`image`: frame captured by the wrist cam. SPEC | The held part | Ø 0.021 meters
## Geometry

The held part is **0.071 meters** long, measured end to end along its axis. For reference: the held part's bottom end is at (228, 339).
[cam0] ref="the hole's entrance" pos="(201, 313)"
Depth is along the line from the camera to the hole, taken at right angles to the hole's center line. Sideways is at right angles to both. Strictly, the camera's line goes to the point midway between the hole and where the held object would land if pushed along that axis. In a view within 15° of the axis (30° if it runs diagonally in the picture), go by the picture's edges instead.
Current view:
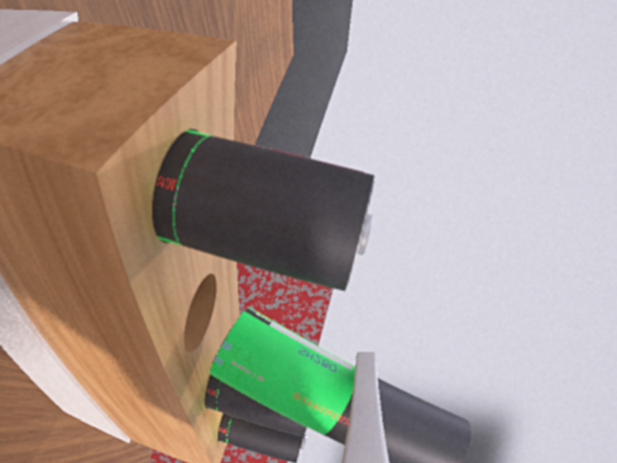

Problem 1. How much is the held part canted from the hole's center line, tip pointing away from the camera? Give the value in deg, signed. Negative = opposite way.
-6.3

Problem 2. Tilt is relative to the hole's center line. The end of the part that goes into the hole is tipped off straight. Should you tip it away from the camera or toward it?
away

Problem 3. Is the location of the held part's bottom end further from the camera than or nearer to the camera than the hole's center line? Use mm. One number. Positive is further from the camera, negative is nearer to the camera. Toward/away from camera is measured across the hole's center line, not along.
4.7

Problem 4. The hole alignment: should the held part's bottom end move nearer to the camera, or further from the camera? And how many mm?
4.7 mm nearer

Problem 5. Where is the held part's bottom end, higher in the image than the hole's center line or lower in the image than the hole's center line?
Lower

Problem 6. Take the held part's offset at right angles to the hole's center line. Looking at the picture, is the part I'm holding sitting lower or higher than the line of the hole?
lower

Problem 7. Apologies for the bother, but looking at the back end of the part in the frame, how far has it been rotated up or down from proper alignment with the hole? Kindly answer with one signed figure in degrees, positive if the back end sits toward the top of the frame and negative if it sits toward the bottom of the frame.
-13.9°

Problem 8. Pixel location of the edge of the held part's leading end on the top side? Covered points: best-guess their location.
(247, 306)

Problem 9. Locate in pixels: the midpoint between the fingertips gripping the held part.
(365, 402)

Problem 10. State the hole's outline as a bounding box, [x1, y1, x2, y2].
[183, 273, 216, 352]

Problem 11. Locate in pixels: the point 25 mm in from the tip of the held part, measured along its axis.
(310, 385)

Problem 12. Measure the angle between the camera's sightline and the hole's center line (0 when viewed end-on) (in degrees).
73.3

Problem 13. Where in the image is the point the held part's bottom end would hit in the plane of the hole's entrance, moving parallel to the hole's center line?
(201, 330)

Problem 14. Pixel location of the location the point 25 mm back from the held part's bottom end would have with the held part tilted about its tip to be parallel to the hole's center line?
(318, 365)

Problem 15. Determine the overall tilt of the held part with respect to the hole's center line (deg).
15.2
